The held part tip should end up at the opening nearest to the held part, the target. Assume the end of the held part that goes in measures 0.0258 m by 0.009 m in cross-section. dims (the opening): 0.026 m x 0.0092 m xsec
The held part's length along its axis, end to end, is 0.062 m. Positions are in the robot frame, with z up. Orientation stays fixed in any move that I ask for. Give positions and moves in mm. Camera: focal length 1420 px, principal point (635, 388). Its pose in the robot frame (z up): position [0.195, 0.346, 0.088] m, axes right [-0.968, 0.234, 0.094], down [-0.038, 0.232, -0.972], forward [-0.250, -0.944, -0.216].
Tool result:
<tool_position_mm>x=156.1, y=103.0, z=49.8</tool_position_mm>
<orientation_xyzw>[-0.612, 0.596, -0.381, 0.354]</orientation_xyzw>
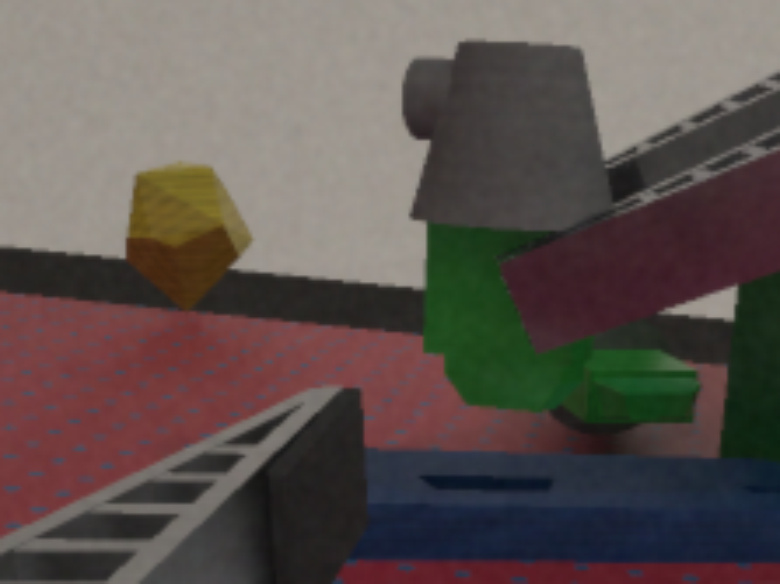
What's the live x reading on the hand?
156.1
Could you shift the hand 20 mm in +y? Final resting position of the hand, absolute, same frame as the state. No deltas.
x=156.1, y=123.0, z=49.8
